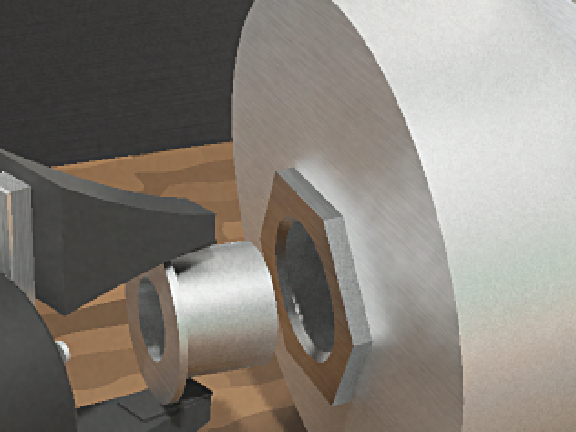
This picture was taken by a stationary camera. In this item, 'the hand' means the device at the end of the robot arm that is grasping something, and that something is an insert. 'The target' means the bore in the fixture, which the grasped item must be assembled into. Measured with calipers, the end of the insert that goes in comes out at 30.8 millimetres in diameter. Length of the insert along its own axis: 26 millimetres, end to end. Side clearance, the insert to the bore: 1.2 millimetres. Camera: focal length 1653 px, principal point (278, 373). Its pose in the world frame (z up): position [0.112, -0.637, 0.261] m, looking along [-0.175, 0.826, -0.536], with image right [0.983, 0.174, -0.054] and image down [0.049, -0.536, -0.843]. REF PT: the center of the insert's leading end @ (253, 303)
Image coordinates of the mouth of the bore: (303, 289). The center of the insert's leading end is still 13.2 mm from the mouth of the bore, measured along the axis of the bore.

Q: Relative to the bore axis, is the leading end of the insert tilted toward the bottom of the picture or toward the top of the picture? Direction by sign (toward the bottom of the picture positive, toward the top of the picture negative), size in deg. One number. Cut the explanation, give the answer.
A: 5
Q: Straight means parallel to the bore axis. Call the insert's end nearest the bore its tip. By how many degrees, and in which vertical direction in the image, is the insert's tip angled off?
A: 5° down
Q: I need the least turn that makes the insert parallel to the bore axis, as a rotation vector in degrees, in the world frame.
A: [3, -5, 0]
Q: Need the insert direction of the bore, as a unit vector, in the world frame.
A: [0.85, 0.53, 0.00]
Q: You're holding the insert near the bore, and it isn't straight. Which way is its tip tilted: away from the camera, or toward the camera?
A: away
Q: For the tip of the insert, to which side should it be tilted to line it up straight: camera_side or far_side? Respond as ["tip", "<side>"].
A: ["tip", "camera_side"]
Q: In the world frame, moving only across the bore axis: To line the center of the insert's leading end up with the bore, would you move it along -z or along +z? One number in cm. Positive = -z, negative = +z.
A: -0.07
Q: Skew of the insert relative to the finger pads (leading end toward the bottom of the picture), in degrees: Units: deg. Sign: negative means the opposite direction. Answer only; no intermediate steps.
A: 0
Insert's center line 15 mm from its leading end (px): (196, 312)
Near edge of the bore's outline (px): (325, 283)
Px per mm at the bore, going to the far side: 1.3
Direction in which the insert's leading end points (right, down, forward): [0.92, -0.16, 0.35]
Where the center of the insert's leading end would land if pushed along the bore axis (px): (303, 291)
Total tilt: 6°
